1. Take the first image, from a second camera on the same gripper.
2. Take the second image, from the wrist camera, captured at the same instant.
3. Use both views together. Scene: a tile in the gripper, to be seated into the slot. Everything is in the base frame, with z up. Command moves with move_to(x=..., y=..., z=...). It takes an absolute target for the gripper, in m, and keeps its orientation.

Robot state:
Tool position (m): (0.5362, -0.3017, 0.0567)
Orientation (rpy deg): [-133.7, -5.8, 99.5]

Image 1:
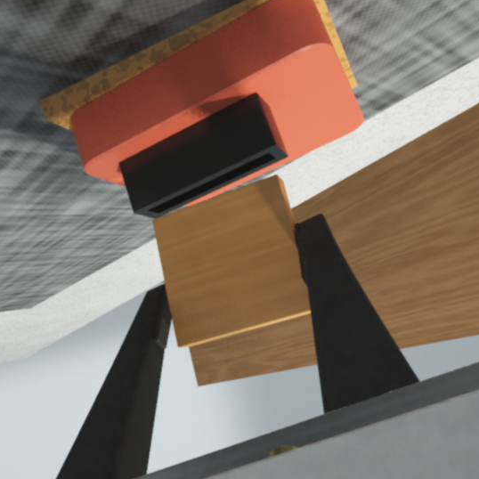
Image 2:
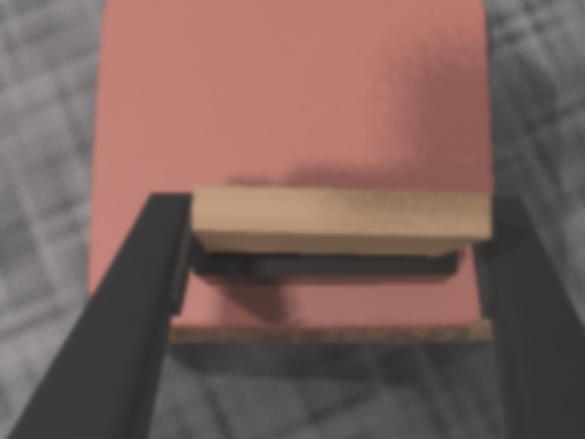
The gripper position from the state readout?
(0.5362, -0.3017, 0.0567)
